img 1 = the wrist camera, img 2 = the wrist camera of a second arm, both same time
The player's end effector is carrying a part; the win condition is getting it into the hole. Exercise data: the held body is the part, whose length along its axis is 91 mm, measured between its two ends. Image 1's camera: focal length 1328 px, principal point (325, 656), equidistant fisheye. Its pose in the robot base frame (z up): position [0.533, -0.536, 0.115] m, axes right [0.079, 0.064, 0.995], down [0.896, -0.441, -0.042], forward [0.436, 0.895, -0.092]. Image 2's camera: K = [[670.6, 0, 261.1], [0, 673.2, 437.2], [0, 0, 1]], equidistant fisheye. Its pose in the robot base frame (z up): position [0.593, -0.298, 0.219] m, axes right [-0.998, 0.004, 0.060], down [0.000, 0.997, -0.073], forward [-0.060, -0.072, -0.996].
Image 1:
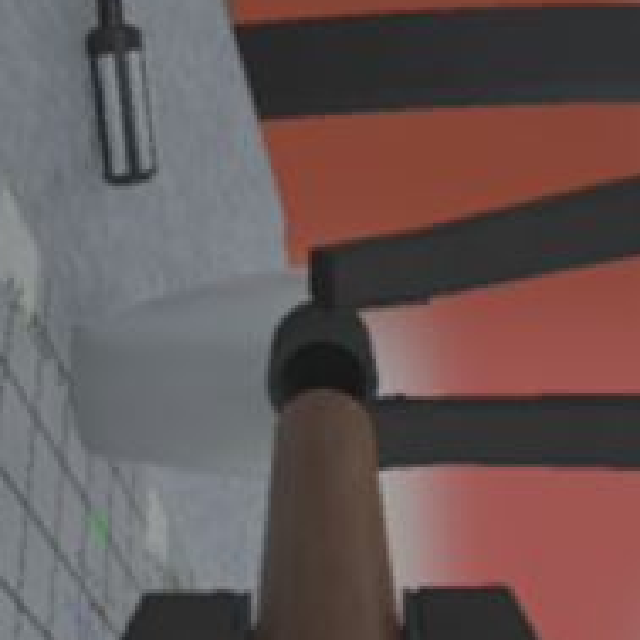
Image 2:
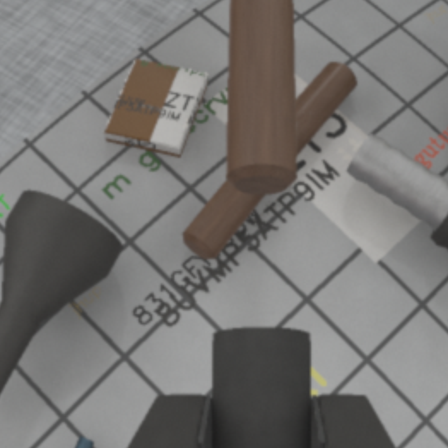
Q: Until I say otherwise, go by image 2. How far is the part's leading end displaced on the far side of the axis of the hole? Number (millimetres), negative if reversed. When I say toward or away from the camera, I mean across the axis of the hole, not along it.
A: 0.0
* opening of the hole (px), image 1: (322, 382)
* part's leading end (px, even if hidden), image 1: (323, 434)
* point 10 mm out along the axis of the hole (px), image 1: (322, 398)
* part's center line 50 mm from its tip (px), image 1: (326, 566)
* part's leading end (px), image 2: (261, 185)
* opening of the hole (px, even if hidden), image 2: (261, 334)
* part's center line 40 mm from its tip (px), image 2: (261, 20)
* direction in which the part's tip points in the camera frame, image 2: [0.00, 1.00, 0.00]
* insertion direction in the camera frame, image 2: [0.00, 1.00, 0.00]
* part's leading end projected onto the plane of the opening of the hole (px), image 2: (261, 334)
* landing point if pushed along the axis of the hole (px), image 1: (322, 382)
